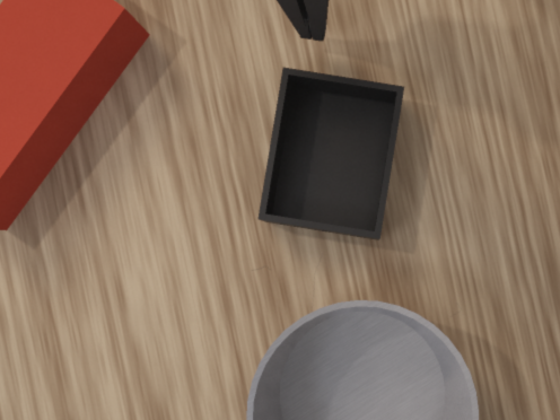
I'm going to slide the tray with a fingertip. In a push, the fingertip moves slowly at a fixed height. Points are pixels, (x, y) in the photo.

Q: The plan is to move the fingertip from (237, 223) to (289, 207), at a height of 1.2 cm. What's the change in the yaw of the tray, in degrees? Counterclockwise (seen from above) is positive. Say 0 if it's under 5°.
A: 18
